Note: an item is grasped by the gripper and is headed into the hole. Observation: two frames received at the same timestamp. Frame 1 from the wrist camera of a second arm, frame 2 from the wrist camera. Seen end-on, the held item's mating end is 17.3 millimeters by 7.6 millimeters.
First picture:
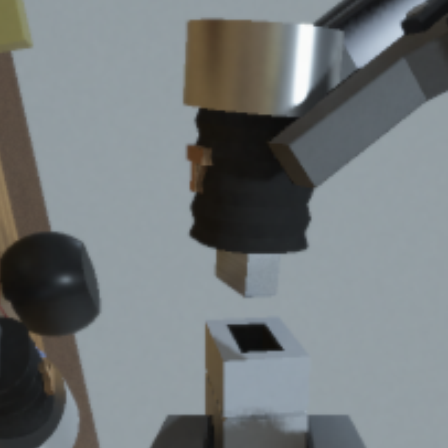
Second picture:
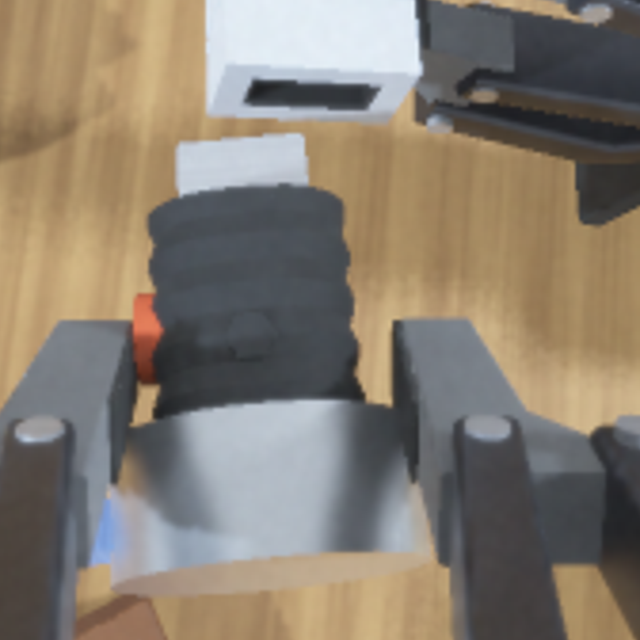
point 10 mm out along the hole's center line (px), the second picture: (314, 160)
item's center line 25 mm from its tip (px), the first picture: (253, 176)
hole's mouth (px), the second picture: (311, 95)
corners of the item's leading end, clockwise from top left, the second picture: (179, 143), (300, 132), (301, 155), (185, 165)
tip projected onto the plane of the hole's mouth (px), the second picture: (240, 92)
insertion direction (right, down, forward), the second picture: [-0.05, -0.91, 0.40]
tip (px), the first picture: (244, 286)

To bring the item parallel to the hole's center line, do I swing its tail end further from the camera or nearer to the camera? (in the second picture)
further

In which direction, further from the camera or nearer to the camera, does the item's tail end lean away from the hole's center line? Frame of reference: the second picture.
nearer
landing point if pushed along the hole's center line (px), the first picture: (244, 322)
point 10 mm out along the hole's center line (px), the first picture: (254, 292)
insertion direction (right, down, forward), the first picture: [-0.01, 0.97, 0.25]

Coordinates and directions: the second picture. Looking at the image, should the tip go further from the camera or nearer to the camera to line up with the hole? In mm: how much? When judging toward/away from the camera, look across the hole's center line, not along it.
2.0 mm further

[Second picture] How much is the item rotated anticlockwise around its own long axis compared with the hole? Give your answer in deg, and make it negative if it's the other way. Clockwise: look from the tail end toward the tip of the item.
14

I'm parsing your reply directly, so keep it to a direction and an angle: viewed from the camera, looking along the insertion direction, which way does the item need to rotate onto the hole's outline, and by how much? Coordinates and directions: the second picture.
clockwise 14°
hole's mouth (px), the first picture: (253, 337)
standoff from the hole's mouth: 8.7 mm

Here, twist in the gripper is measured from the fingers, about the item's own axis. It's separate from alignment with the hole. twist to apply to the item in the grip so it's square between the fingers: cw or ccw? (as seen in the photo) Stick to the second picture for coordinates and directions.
cw

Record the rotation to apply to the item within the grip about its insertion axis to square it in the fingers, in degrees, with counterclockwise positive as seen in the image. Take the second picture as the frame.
-3°

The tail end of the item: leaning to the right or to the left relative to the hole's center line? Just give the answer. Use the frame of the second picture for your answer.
right
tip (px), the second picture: (241, 149)

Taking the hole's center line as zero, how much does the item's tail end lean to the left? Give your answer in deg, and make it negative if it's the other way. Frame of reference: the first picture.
-4

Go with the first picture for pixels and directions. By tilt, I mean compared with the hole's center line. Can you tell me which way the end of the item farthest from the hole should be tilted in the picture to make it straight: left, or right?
Left
